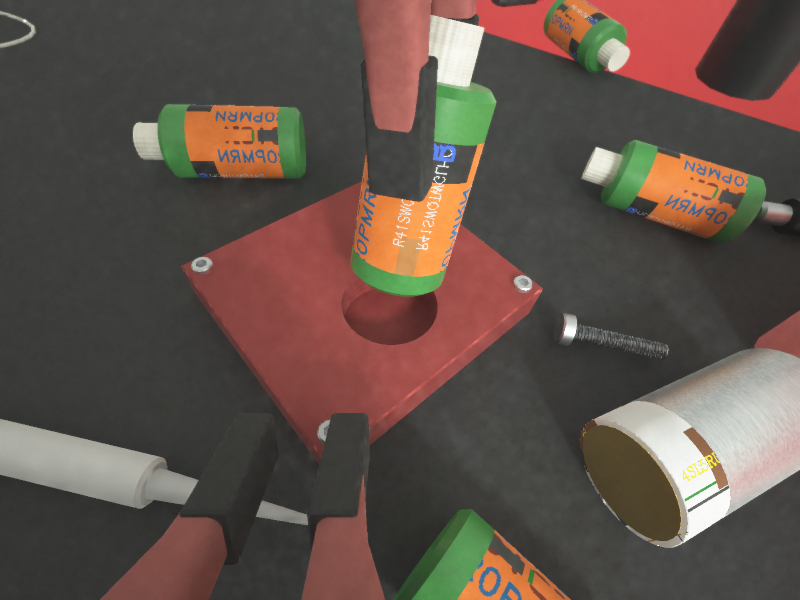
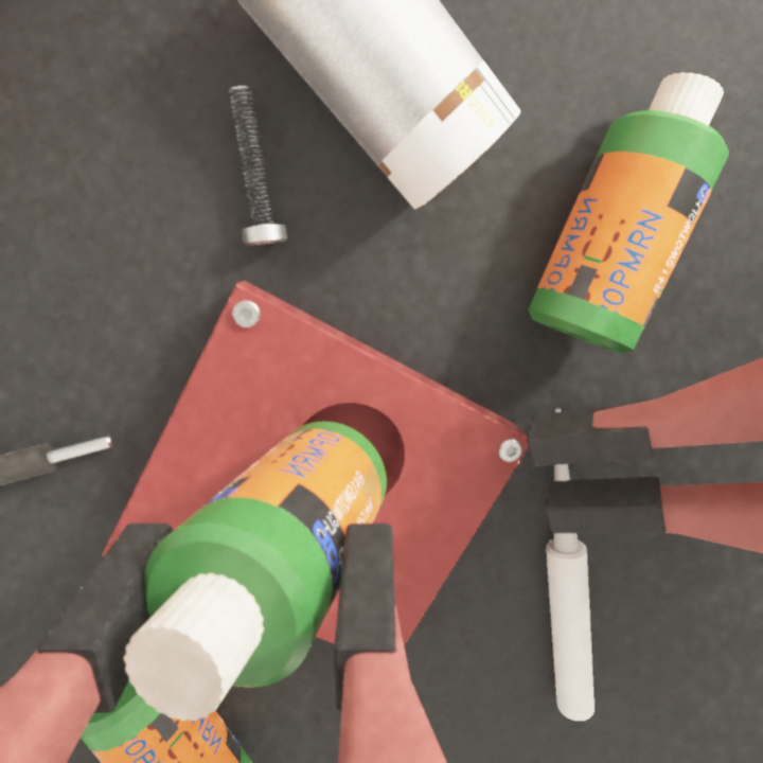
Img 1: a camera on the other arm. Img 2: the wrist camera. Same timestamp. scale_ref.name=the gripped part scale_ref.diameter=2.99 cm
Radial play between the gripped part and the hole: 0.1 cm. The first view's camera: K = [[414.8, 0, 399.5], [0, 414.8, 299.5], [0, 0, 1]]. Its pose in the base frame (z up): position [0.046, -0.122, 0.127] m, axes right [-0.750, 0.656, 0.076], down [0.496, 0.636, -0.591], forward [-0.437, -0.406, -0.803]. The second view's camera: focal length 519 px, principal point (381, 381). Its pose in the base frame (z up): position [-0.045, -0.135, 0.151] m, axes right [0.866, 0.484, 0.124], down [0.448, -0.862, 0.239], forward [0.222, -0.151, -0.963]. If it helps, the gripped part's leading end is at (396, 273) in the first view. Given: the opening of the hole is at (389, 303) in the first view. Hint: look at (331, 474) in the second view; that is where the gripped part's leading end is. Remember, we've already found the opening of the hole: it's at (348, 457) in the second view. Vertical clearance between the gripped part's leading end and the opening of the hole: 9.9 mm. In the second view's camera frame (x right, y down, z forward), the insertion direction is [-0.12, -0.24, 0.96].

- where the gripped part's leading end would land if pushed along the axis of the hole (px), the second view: (330, 459)
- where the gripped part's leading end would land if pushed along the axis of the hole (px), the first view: (394, 291)
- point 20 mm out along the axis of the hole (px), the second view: (353, 489)
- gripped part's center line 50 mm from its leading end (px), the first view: (433, 105)
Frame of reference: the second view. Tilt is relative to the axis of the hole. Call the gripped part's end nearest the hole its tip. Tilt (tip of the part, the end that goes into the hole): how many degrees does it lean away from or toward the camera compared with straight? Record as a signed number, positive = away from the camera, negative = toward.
2°
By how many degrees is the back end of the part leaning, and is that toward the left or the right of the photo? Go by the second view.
20°, toward the left.
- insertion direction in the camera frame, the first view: [-0.08, 0.59, 0.80]
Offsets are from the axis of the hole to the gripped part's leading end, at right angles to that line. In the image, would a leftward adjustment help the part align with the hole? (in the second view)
No
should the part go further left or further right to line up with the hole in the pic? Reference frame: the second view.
further right
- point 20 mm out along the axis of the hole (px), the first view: (393, 263)
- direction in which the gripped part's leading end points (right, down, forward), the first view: [-0.19, 0.81, 0.56]
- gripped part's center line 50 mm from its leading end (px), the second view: (238, 592)
